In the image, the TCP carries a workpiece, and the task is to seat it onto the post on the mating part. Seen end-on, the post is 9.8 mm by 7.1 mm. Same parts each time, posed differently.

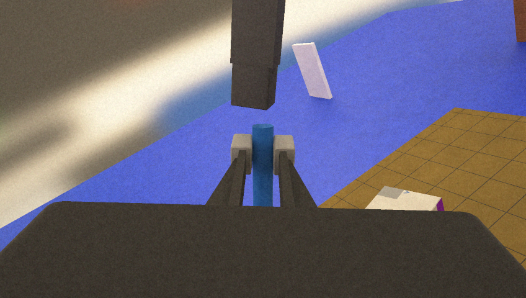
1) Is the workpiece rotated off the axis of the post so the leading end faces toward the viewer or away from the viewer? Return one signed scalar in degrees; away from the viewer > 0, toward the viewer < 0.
3

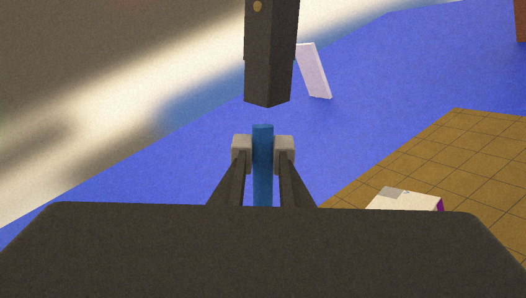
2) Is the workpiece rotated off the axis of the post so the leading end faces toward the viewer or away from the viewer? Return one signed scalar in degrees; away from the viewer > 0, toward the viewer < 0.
5

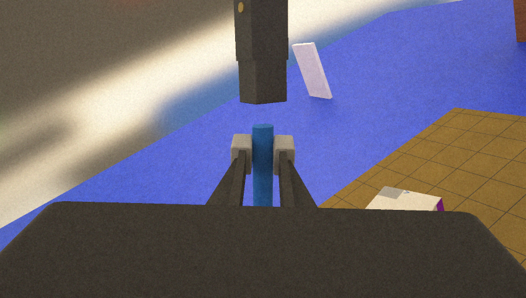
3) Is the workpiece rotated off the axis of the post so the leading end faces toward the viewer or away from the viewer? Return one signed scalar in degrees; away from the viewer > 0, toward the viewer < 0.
-5

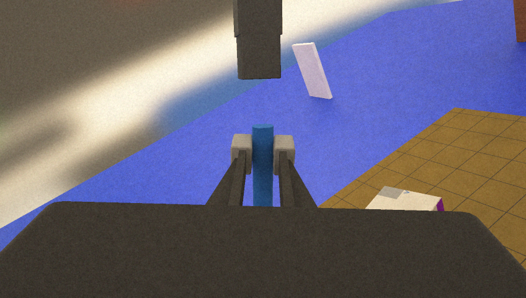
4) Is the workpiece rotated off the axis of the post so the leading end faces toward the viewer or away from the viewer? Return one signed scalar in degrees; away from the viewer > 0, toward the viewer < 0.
-6

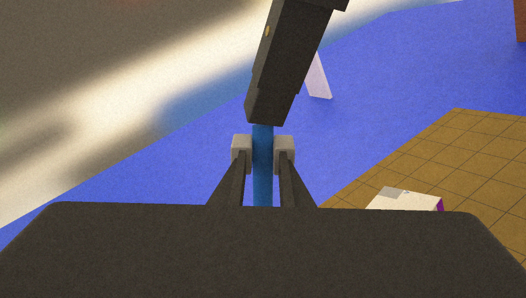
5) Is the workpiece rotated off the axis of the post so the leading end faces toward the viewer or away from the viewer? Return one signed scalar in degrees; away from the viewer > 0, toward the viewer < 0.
21

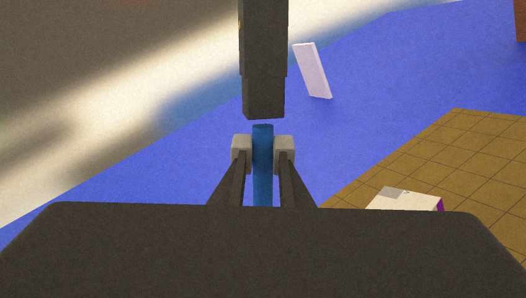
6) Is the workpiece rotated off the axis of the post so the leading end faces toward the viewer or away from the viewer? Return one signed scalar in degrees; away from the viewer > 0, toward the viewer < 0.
0

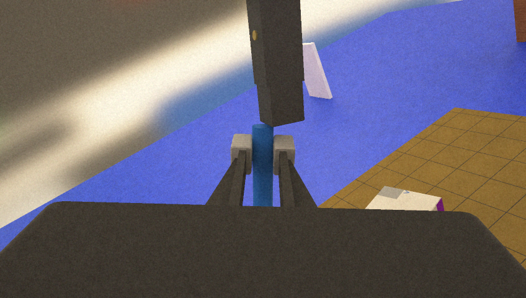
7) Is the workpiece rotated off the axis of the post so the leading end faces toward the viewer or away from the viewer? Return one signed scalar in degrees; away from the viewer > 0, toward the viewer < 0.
0
